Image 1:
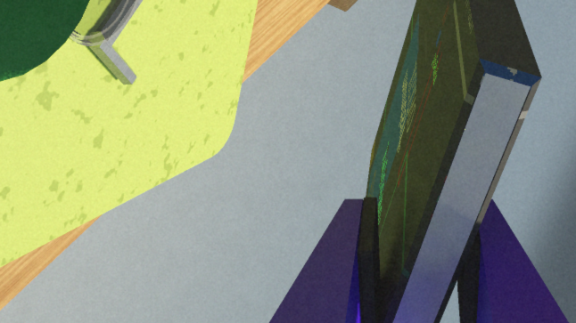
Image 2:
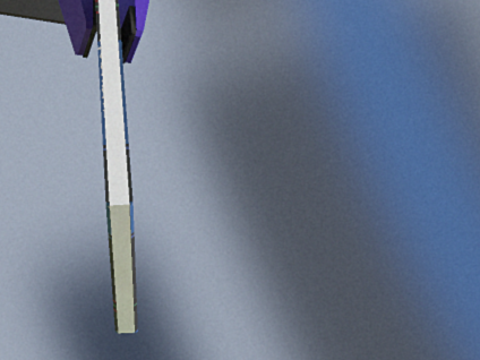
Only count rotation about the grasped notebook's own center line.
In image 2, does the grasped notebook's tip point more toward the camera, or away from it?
toward
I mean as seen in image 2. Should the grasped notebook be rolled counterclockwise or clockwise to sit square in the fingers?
clockwise
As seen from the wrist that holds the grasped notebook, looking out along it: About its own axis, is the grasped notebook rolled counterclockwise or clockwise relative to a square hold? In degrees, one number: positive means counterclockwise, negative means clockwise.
-17
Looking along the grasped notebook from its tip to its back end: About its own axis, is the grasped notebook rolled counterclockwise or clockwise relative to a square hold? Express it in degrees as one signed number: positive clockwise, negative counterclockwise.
-17
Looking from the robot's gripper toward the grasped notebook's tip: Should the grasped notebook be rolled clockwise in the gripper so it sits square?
no
